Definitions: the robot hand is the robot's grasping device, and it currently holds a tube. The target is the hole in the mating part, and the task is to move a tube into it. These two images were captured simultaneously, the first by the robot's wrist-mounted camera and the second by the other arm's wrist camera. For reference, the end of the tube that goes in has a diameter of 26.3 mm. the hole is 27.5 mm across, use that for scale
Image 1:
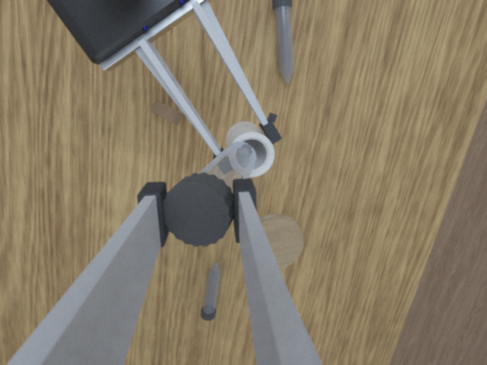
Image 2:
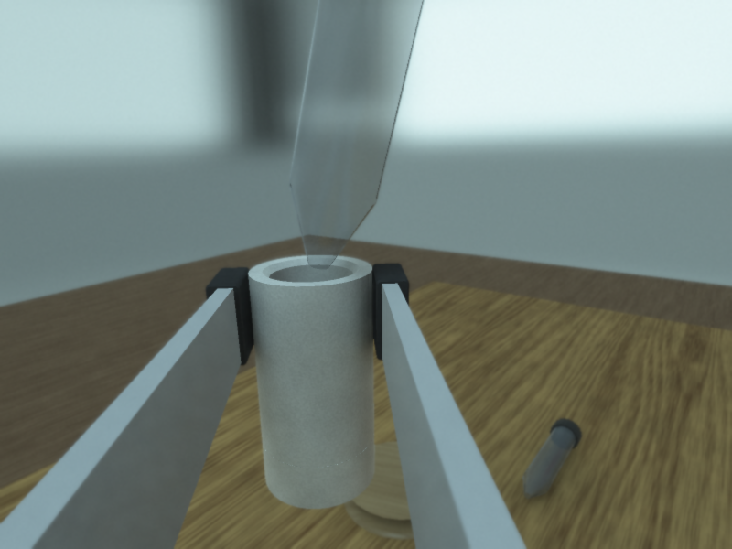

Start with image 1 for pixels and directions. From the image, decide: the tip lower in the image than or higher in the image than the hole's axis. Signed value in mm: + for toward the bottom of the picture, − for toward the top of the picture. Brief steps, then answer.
Tip at (245, 151), hole at (251, 155)
Gap along the axis ≈ 2.8 mm
Pushed straight in, it lands at (244, 150)
Its miss has a component of 4.7 px toward the top of the picture
Scale that way ≈ 1.12 px/mm
Offset = 4.7 / 1.12 = 4.2 mm
Answer: -4.2
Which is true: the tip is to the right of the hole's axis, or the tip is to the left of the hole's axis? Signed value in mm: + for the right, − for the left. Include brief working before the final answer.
Tip at (245, 151), hole at (251, 155)
Gap along the axis ≈ 2.8 mm
Pushed straight in, it lands at (244, 150)
Its miss has a component of 6.8 px to the left
Scale that way ≈ 1.14 px/mm
Offset = 6.8 / 1.14 = 6.0 mm
Answer: -6.0
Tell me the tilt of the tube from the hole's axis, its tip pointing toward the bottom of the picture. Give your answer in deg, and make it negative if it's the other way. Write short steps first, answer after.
Tip at (245, 151)
50 mm back along its center line: (233, 166)
If it were straight, that would be at (251, 166)
The difference has a component of 0.8 px toward the bottom of the picture
At about 1.36 px/mm, that's 0.8 / 1.36 = 0.6 mm
Its rear end leans asin(0.6 / 50) = 1° that way, so its tip points toward the top of the picture
Answer: -1
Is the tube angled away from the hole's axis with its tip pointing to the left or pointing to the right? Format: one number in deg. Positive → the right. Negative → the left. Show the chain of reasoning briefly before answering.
Tip at (245, 151)
50 mm back along its center line: (233, 166)
If it were straight, that would be at (251, 166)
The difference has a component of 18.2 px to the left
At about 1.41 px/mm, that's 18.2 / 1.41 = 12.9 mm
Its rear end leans asin(12.9 / 50) = 15° that way, so its tip points to the right
Answer: 15
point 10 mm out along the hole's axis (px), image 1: (252, 157)
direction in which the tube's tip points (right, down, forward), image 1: [0.18, -0.31, 0.93]
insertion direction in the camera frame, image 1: [-0.08, -0.31, 0.95]
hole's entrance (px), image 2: (311, 268)
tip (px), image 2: (318, 265)
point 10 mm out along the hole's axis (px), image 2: (309, 238)
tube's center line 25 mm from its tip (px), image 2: (334, 187)
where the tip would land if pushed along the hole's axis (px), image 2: (319, 274)
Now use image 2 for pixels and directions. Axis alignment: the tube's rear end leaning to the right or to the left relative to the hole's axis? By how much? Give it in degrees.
right, 13 degrees
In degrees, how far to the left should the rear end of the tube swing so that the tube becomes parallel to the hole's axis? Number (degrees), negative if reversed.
13
